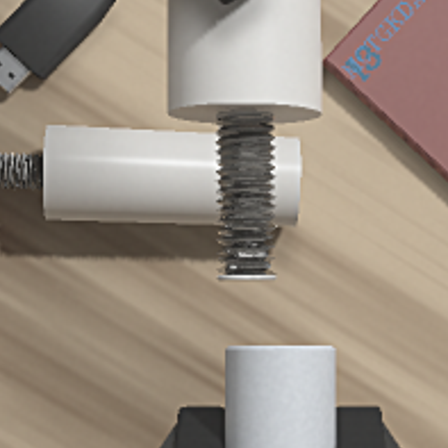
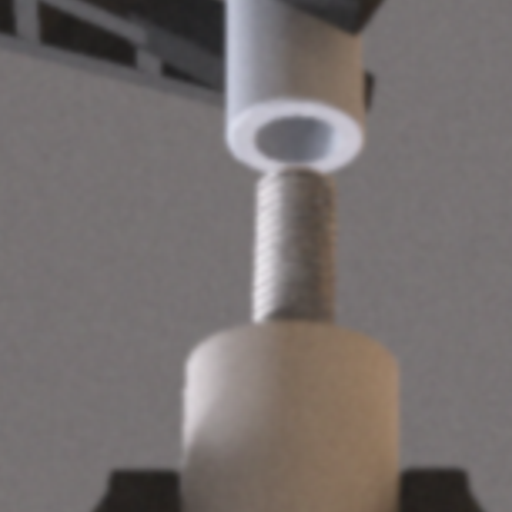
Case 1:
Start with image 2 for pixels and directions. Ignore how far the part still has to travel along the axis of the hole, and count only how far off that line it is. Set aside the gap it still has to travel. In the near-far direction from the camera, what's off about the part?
It's too near the camera.
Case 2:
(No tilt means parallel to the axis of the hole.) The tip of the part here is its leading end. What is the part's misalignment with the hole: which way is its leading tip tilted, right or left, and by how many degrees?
Right, 2 degrees
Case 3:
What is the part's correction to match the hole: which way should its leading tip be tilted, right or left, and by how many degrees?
Left, 2 degrees
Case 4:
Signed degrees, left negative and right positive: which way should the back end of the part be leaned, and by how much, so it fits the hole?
+2°
